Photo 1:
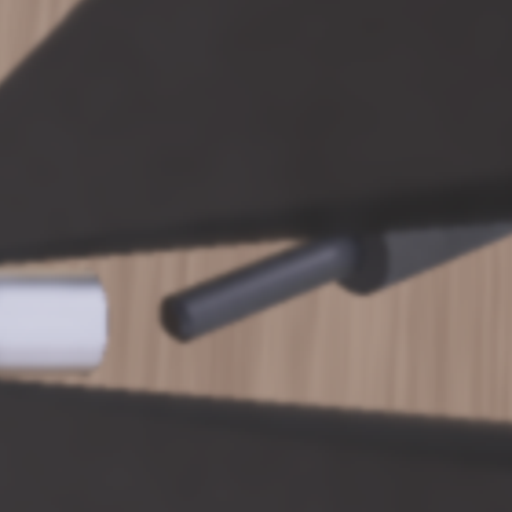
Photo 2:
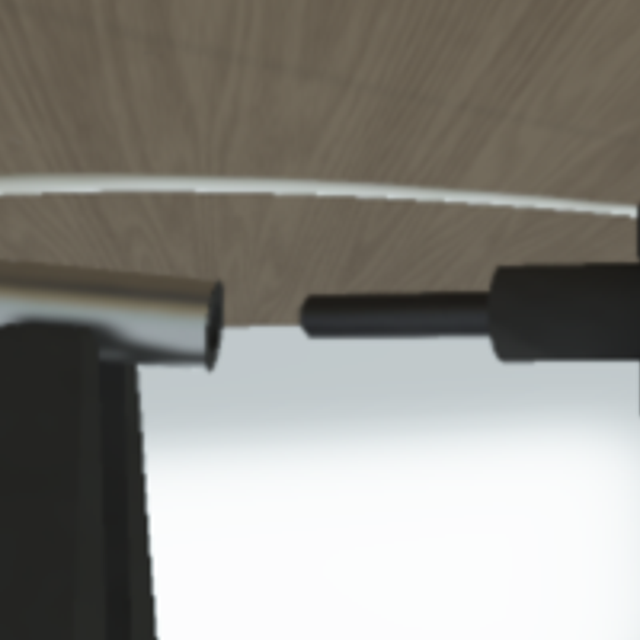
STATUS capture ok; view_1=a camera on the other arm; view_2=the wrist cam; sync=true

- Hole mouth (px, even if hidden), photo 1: (84, 321)
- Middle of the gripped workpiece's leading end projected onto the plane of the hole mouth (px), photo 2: (216, 308)
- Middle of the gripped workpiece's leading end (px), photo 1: (169, 321)
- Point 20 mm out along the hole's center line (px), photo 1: (325, 321)
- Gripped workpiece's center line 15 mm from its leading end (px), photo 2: (468, 314)
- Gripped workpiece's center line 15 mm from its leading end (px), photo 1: (321, 260)
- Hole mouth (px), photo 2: (214, 326)
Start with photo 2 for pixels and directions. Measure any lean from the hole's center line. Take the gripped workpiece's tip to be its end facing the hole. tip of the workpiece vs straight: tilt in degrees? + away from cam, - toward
+20°
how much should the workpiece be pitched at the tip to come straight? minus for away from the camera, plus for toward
+20°
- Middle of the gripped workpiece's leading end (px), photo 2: (305, 317)
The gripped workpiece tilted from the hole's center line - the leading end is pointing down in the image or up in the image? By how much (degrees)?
6 degrees down
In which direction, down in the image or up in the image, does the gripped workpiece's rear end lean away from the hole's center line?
Up
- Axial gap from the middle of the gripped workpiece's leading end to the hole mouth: 7.8 mm
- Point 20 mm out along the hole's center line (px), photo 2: (442, 348)
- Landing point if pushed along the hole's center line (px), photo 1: (75, 321)
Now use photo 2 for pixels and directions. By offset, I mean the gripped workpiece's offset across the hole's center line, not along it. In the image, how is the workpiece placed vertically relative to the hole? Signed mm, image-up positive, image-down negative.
+1.6 mm
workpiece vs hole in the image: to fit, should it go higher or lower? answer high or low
low
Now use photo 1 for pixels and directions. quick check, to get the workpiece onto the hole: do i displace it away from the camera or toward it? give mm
toward the camera, 1.6 mm
